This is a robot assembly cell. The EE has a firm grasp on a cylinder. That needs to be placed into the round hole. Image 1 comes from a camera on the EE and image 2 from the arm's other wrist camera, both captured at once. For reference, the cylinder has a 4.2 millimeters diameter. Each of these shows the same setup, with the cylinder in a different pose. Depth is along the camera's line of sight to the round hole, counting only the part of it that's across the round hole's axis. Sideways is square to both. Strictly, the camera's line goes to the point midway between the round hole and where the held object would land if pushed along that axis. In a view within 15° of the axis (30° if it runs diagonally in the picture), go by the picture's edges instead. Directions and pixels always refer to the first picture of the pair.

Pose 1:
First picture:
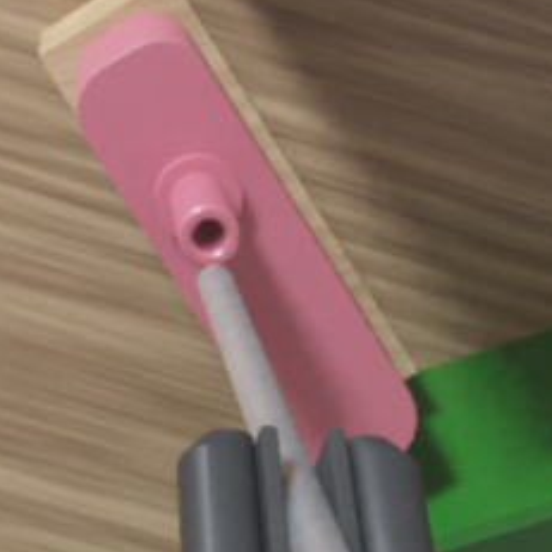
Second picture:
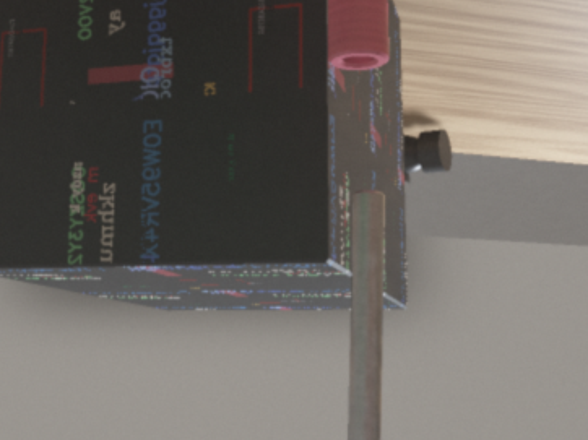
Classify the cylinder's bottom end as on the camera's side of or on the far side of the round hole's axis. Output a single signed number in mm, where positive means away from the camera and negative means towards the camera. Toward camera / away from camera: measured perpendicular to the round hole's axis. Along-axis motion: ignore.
-0.9
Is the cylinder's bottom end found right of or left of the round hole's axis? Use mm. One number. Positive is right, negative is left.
-1.0
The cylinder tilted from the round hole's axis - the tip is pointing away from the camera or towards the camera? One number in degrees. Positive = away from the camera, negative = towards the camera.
-1
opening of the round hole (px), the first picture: [209, 237]
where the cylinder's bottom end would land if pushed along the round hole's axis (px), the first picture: [200, 232]

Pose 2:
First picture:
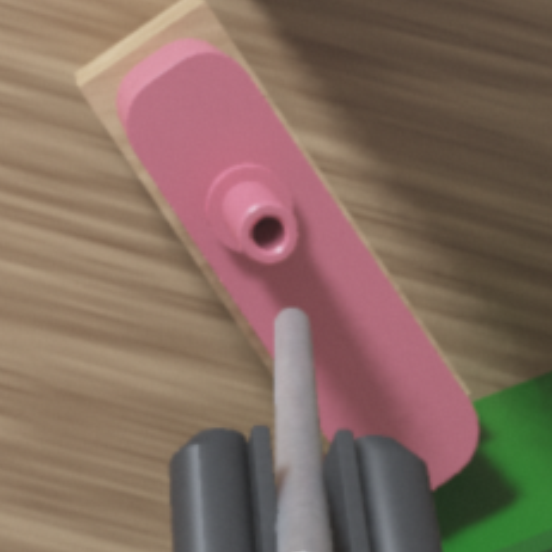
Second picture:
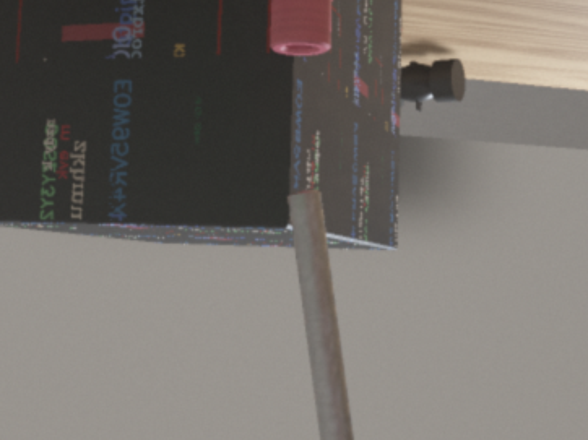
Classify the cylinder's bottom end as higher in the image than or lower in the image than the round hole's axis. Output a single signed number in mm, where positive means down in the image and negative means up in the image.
+6.4
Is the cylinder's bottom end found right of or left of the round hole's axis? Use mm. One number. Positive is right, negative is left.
-0.5
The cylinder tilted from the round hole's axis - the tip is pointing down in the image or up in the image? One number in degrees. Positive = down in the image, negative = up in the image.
0
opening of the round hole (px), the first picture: [269, 234]
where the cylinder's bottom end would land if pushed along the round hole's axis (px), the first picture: [265, 283]

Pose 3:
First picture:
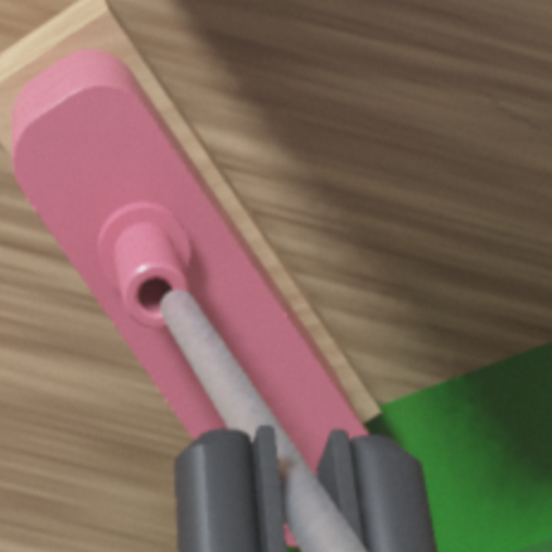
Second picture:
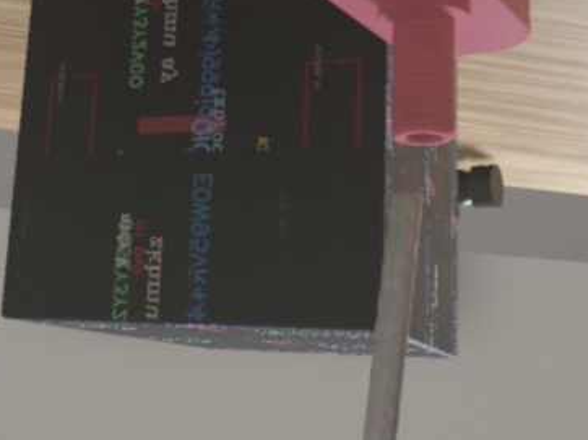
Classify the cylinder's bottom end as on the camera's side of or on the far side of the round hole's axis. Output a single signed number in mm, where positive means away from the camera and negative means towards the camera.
-0.9
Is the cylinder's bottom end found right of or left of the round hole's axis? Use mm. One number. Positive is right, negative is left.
+2.1
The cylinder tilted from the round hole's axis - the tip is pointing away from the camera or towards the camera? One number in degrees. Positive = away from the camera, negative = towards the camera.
+2
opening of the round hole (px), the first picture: [156, 296]
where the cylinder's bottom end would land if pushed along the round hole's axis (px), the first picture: [170, 285]

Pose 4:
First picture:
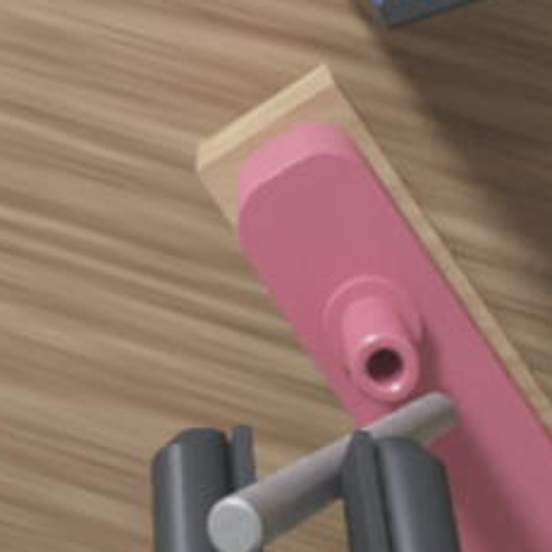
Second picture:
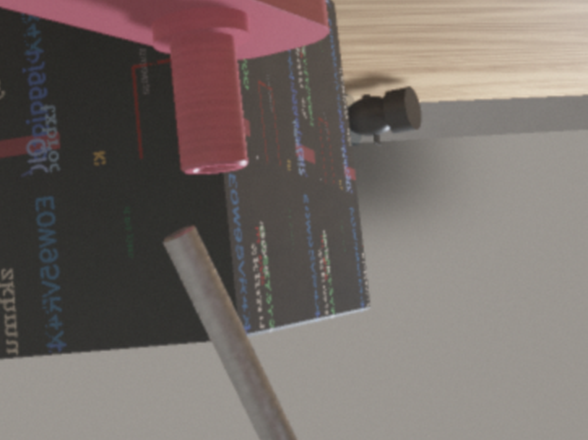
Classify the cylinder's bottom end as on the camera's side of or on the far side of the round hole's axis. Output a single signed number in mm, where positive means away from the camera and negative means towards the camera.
+3.8
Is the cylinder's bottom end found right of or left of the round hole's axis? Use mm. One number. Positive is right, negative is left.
+4.1
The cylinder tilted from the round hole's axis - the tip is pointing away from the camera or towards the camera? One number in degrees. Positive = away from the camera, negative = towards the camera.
+18
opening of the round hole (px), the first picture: [385, 369]
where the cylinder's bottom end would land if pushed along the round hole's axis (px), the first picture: [430, 390]

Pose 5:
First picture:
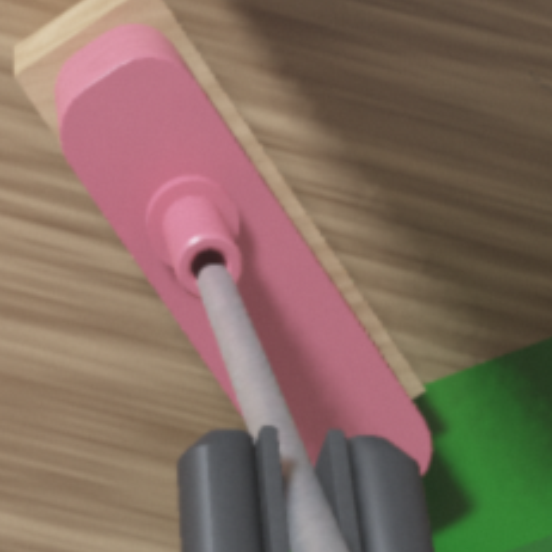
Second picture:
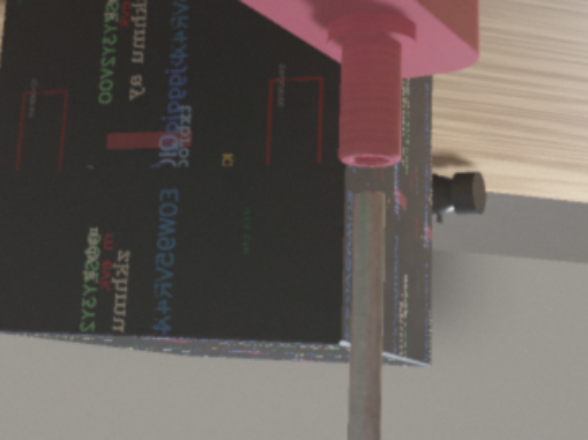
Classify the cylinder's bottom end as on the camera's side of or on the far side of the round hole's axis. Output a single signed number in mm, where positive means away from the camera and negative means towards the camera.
0.0
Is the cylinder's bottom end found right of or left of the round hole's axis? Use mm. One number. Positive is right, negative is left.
0.0
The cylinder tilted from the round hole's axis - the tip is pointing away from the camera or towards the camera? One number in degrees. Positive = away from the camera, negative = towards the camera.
0
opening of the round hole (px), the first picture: [209, 268]
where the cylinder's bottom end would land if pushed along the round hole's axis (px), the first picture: [209, 268]

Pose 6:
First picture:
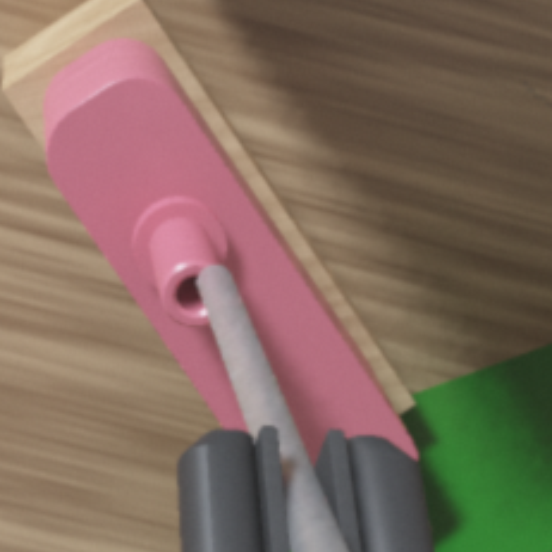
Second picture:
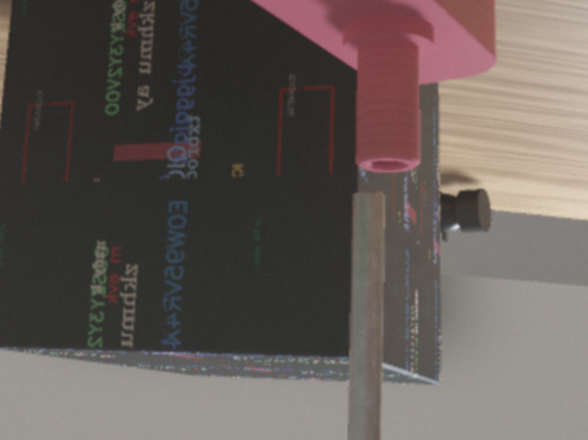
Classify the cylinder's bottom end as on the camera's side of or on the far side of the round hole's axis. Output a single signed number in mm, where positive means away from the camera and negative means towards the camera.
-2.2
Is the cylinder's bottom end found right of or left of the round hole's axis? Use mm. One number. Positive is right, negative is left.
+2.8
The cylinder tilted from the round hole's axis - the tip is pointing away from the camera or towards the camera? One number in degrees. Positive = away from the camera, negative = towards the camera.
+1
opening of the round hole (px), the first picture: [195, 295]
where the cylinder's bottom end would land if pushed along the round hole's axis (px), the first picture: [211, 271]
